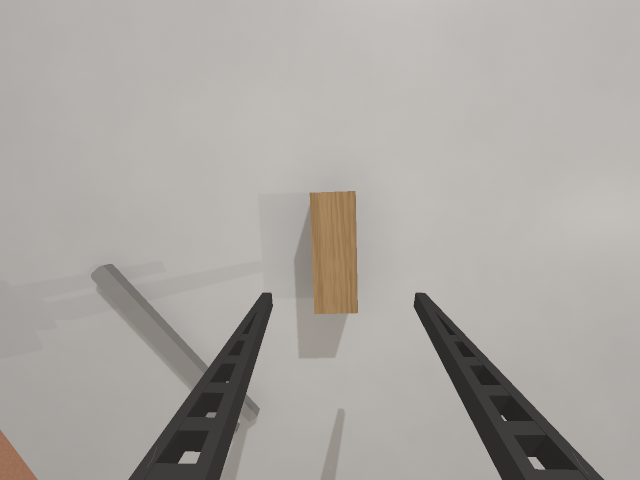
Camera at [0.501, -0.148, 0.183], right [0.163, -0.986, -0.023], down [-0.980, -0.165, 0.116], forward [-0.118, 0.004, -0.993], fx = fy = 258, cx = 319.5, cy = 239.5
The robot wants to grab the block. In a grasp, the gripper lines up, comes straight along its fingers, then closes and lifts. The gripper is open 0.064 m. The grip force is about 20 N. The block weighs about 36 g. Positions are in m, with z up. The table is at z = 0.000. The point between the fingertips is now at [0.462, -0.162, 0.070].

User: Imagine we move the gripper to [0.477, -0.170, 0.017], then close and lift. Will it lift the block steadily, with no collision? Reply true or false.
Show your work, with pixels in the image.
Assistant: Open fingertips: [304, 251] and [403, 251]
Their height above the table: 0.017 m
Way in: clear.
The fingers overlap it by 0.014 m from their tips.
Width at the pads: 0.026 m
Once gripped, the pads press on it head-on.
Weight: about 36 g
Center of mass: [333, 250]
The pads can hold that.
Answer: true

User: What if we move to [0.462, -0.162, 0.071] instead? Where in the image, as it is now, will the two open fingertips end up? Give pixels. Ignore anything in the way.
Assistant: [271, 300] and [415, 300]

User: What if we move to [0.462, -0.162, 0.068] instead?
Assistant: [273, 297] and [412, 297]

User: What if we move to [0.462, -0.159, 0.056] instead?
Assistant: [271, 289] and [398, 288]

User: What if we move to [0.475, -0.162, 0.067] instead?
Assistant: [277, 270] and [418, 270]

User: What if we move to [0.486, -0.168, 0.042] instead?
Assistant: [300, 244] and [417, 243]

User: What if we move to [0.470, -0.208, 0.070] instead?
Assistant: [375, 301] and [520, 301]

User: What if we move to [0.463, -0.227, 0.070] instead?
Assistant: [415, 321] and [560, 322]

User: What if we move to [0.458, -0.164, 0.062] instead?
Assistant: [279, 303] and [411, 303]
